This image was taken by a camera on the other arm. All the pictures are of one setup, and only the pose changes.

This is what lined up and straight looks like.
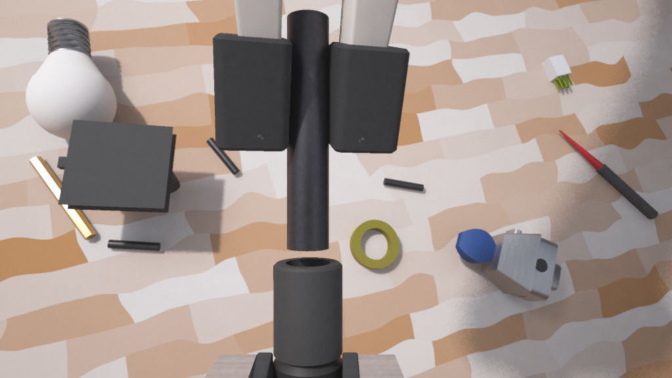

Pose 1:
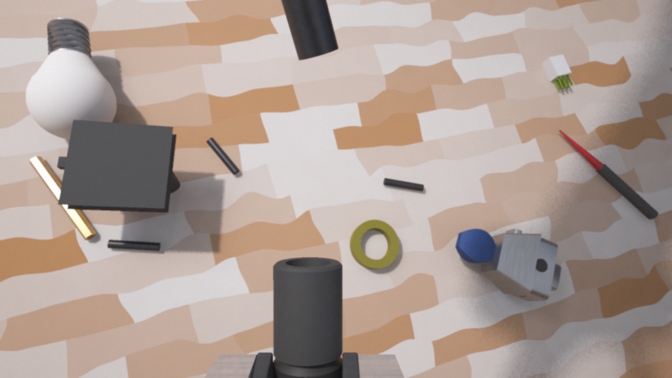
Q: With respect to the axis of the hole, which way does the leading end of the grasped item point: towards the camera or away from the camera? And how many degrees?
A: Away, 23 degrees
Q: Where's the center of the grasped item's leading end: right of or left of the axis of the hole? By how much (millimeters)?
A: Right, 1.5 mm
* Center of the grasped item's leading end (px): (318, 54)
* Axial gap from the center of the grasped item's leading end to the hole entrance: 30.0 mm

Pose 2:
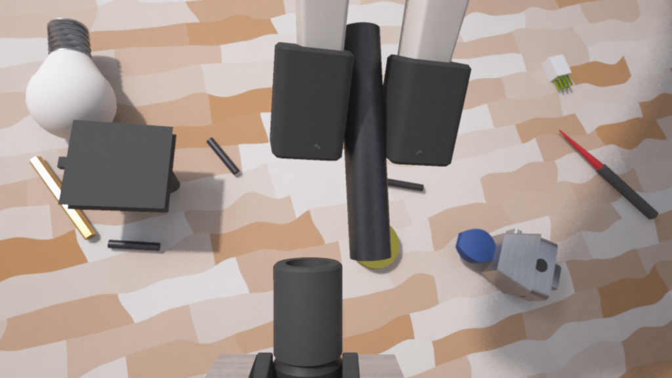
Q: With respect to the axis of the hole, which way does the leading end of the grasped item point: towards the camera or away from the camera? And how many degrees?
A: Away, 1 degree
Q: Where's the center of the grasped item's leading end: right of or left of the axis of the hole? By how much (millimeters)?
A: Right, 9.0 mm
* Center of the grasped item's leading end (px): (370, 257)
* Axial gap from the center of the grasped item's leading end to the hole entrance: 0.6 mm

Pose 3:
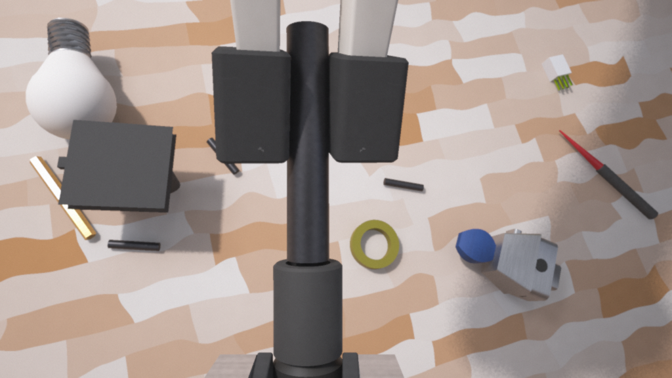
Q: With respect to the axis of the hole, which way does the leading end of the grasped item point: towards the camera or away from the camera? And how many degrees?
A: 0 degrees
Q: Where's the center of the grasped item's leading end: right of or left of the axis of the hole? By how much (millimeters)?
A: 0.0 mm
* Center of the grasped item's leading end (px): (308, 259)
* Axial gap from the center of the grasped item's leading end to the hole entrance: 0.5 mm

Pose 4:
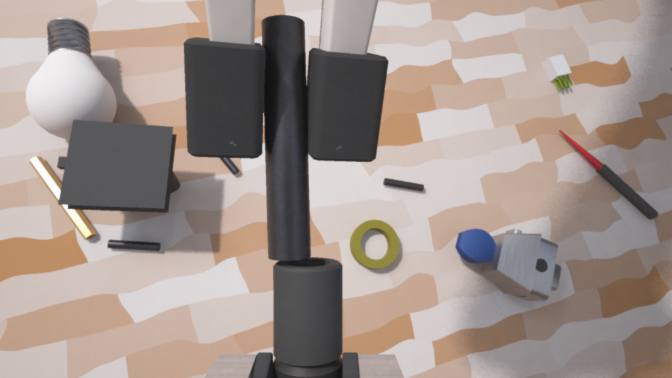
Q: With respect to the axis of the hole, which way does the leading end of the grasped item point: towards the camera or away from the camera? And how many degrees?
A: Away, 1 degree
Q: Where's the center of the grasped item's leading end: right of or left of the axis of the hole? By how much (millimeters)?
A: Left, 2.6 mm
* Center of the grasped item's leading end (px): (289, 256)
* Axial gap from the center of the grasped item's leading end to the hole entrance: 0.9 mm

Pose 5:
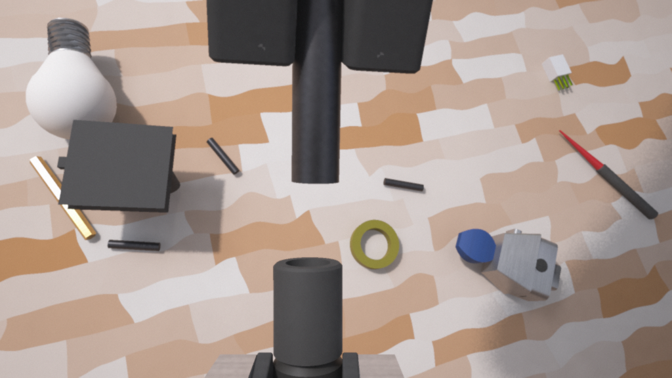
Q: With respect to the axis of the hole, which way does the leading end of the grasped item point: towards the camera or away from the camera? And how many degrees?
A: Away, 6 degrees
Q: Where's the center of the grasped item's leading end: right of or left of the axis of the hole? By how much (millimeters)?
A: Right, 1.0 mm
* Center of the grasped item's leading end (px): (315, 181)
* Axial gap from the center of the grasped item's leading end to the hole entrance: 11.4 mm
